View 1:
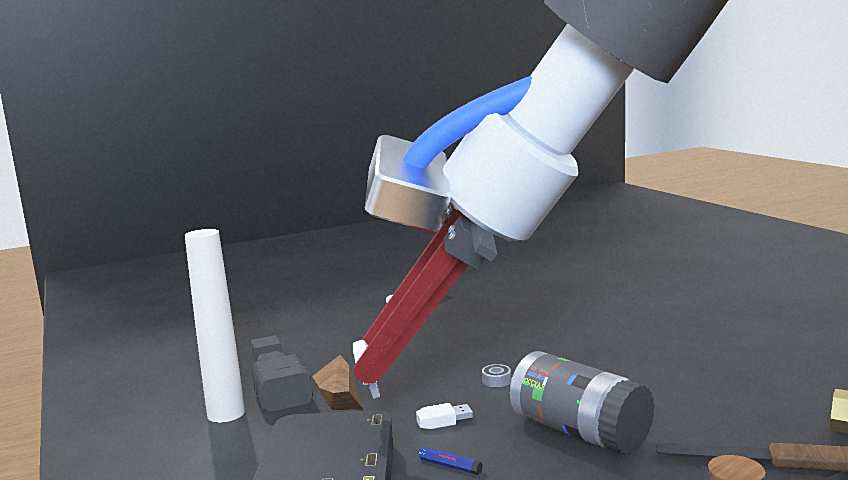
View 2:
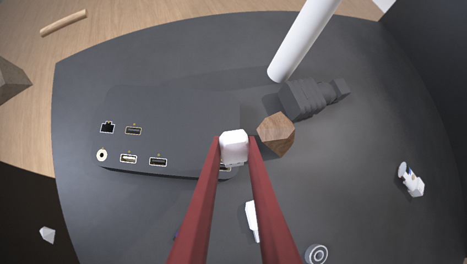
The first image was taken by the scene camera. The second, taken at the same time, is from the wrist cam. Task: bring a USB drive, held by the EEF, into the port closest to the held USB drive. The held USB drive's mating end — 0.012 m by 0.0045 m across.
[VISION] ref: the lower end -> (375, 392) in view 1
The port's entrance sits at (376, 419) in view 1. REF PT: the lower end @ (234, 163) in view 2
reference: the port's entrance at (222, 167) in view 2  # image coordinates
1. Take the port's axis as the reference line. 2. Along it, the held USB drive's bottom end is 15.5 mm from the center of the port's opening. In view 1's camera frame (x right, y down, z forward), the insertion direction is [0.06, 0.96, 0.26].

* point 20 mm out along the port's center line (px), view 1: (374, 390)
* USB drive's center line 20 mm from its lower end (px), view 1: (366, 366)
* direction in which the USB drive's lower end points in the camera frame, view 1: [0.25, 0.87, 0.43]
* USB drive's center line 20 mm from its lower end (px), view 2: (234, 150)
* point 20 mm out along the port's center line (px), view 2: (226, 161)
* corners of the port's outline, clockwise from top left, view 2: (213, 163), (230, 164), (230, 170), (213, 169)
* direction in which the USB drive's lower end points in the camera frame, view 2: [0.00, 0.52, 0.85]
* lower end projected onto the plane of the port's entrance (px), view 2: (230, 167)
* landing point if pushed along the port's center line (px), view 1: (377, 415)
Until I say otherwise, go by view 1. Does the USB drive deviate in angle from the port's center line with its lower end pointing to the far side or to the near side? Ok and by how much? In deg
10° to the far side
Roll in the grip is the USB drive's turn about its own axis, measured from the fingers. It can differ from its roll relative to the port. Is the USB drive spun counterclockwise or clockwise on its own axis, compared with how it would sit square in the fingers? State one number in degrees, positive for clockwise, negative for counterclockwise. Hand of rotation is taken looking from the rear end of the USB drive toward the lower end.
-10
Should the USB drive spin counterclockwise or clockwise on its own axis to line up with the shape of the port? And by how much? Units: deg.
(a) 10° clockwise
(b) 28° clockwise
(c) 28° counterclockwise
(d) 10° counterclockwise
a
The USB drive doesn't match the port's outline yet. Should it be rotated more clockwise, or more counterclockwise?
It should be rotated more clockwise.
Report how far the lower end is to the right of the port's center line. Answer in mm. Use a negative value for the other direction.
0.6
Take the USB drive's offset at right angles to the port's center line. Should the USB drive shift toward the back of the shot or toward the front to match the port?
Toward the front
